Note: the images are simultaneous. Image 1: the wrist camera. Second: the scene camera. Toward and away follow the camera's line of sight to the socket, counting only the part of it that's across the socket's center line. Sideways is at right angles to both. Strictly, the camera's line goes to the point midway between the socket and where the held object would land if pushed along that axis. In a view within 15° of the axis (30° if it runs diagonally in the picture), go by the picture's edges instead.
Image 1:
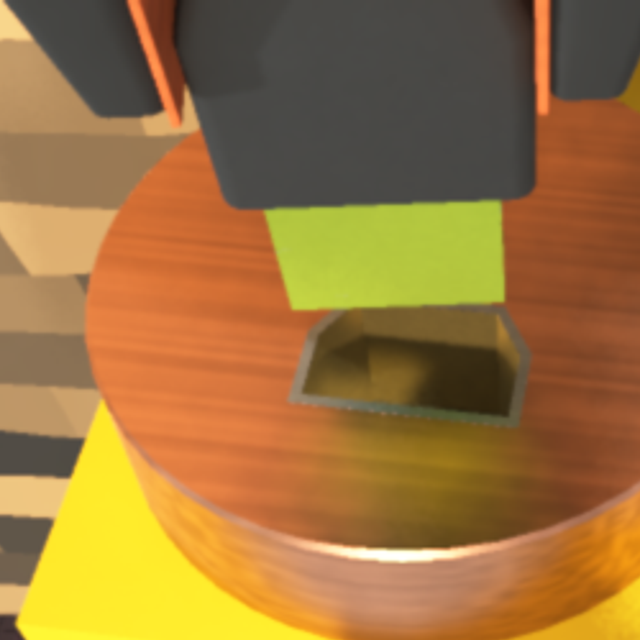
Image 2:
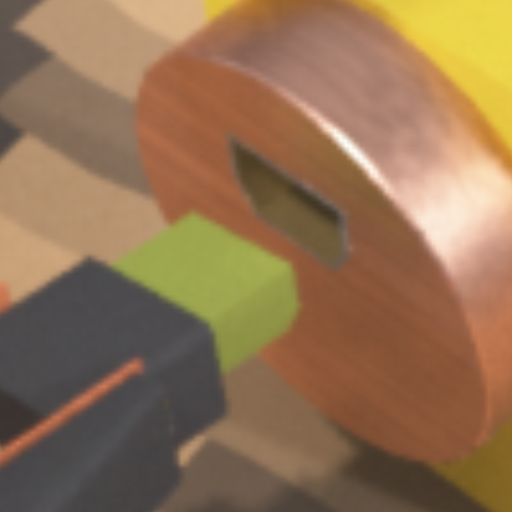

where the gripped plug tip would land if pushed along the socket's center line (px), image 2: [301, 231]
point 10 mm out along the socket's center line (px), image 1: [407, 273]

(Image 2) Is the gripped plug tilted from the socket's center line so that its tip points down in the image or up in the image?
down
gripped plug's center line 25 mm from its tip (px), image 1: [362, 16]
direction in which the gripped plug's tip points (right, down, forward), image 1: [0.02, 0.39, 0.92]
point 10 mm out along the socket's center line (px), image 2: [228, 256]

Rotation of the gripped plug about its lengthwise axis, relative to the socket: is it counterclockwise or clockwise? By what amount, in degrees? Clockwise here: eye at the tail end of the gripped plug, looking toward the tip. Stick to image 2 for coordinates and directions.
counterclockwise, 10.1°
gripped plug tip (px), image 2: [249, 273]
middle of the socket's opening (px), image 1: [416, 355]
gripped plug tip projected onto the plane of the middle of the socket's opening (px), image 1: [407, 324]
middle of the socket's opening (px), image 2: [289, 207]

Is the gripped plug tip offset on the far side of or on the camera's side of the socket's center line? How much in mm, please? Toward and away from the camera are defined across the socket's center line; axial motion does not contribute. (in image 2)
far side, 1.9 mm

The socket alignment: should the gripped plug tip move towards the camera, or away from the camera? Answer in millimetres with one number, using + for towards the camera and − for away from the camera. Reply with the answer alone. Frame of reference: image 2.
1.9
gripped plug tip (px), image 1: [399, 254]

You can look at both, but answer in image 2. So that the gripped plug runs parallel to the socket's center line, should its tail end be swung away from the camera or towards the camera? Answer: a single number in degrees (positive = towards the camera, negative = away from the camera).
-5.6

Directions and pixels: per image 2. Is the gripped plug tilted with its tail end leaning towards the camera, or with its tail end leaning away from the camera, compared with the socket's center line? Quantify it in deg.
towards, 5.6°
